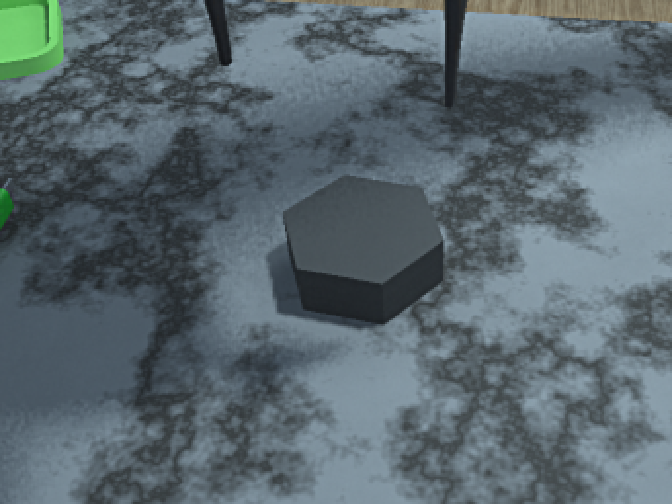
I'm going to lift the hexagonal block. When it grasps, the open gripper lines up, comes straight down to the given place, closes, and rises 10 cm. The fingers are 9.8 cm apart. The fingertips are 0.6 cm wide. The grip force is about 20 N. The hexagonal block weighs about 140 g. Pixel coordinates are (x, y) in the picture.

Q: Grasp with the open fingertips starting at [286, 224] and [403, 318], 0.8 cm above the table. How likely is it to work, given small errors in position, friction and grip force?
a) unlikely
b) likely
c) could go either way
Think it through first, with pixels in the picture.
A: Way in: clear.
The fingers overlap it by 2.2 cm from their tips.
Width at the pads: 7.6 cm
Once gripped, the pads press on it head-on.
Weight: about 140 g
Center of mass: [363, 246], 1.5 cm horizontally from the middle of where it's gripped
The pads can hold that.
Answer: b
